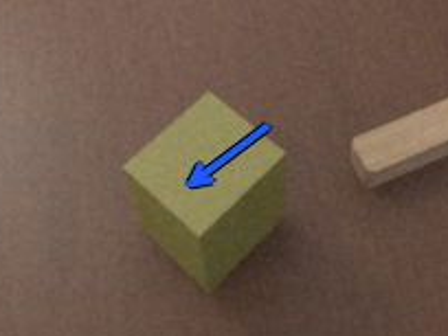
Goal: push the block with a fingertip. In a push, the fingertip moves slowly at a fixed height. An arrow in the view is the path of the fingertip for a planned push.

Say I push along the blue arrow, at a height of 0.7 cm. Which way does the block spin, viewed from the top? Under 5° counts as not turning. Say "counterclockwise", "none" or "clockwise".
counterclockwise
